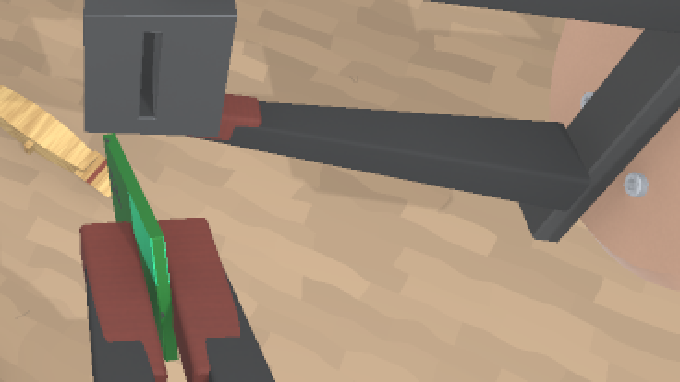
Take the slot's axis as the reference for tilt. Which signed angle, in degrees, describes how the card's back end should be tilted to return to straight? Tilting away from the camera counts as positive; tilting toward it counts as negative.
+19°

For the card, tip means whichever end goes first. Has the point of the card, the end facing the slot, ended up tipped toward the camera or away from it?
Away from it

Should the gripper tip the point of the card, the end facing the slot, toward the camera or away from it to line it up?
Toward the camera

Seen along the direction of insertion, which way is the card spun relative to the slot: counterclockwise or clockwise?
It's spun counterclockwise.

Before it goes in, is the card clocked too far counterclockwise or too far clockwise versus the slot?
counterclockwise

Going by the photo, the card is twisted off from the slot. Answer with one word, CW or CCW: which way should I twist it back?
CW

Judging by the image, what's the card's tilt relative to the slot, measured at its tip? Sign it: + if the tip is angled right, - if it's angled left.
-13°

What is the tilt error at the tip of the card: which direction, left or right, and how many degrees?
Left, 13°

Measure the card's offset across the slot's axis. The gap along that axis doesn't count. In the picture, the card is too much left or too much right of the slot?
Too much left

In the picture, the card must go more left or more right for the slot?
More right

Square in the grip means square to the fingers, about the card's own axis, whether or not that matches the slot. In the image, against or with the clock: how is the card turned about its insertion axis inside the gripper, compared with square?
against the clock
